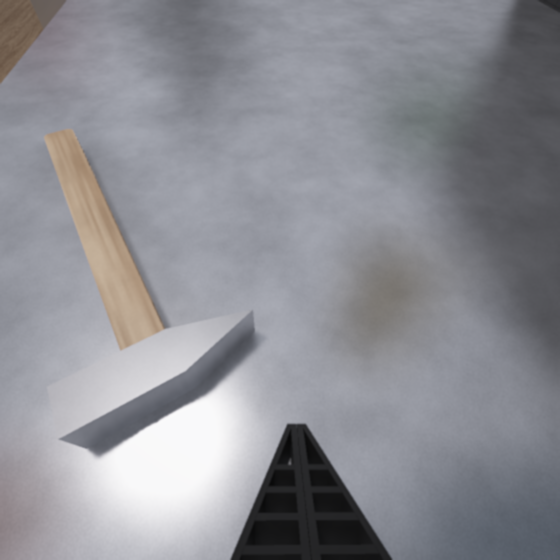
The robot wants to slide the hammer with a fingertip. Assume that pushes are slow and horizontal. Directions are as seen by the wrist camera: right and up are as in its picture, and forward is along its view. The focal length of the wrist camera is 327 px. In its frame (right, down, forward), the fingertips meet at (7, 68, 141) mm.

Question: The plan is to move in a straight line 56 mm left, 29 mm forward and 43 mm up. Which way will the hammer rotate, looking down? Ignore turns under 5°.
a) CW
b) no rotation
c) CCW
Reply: c
